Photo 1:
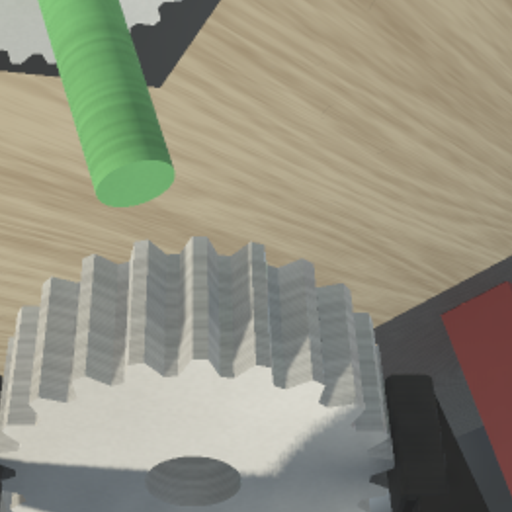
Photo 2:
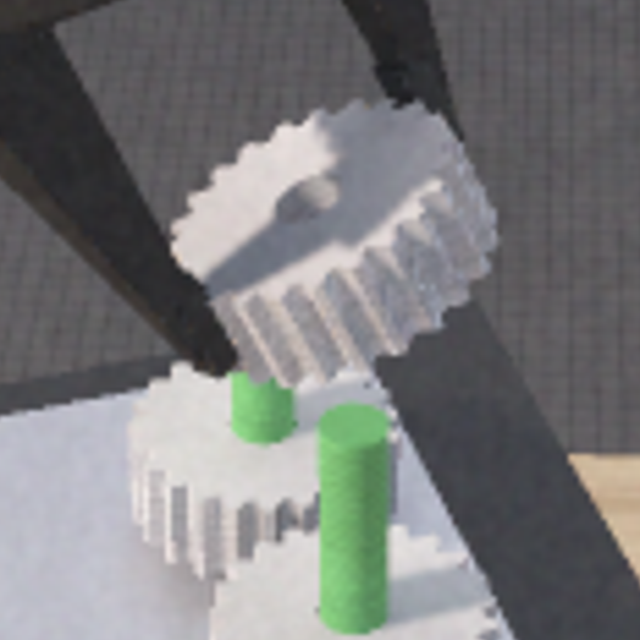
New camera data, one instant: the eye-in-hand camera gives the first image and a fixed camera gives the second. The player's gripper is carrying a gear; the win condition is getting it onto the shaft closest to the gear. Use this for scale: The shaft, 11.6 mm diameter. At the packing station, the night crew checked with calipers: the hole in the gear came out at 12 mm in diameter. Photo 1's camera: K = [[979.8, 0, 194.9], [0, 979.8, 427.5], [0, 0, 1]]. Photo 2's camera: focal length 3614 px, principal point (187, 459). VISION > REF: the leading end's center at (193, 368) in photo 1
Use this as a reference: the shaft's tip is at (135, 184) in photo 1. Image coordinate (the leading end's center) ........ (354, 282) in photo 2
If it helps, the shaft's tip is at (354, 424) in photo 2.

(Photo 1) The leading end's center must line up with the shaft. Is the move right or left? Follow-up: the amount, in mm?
0 mm
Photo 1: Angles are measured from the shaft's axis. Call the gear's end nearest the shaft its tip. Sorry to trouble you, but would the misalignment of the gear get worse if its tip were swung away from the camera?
Yes
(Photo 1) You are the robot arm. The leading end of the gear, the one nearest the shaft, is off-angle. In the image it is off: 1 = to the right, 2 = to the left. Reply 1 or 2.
1
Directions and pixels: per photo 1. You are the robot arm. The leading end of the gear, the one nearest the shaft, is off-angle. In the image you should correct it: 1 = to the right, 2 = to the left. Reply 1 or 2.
2
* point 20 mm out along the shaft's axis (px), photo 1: (175, 310)
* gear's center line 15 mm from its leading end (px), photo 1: (193, 464)
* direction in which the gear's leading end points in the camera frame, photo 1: [0.00, -0.83, 0.56]
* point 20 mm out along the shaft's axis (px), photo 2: (354, 326)
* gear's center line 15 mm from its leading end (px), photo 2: (314, 211)
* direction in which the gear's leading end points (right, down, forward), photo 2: [0.44, 0.72, 0.55]
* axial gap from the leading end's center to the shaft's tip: 29 mm
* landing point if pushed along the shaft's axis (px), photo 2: (354, 424)
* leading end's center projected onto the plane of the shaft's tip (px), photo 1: (135, 184)
